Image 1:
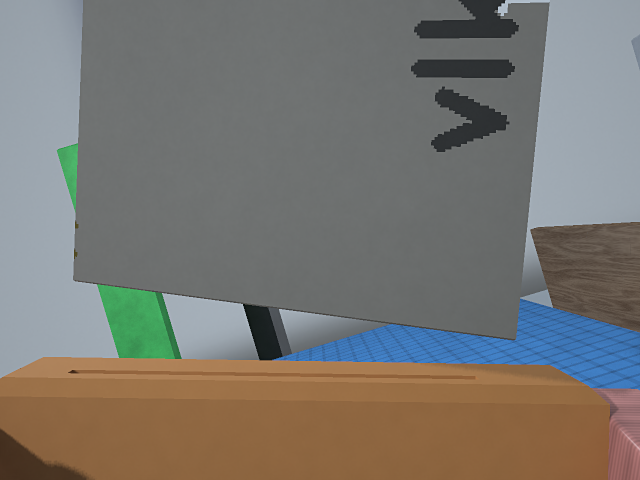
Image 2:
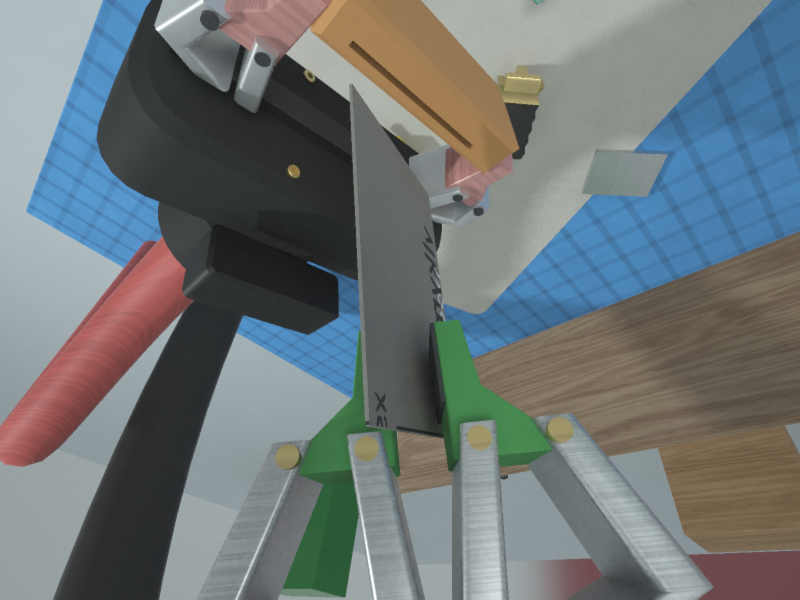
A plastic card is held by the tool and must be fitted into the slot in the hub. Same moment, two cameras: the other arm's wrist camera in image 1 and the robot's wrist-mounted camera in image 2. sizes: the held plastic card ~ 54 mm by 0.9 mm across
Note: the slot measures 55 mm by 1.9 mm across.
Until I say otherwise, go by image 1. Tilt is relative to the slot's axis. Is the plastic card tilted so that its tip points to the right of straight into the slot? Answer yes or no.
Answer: no
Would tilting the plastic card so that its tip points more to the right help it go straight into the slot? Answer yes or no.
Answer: yes
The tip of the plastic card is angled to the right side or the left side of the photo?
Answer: It is angled to the left side.
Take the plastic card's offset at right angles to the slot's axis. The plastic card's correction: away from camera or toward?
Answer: Away from the camera.
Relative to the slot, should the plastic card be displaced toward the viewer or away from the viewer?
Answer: Away from the viewer
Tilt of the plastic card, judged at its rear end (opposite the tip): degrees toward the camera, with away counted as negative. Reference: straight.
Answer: 4°
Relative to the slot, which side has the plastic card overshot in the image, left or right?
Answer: Left
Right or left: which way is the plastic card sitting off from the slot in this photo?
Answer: left
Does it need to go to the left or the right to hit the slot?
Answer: right
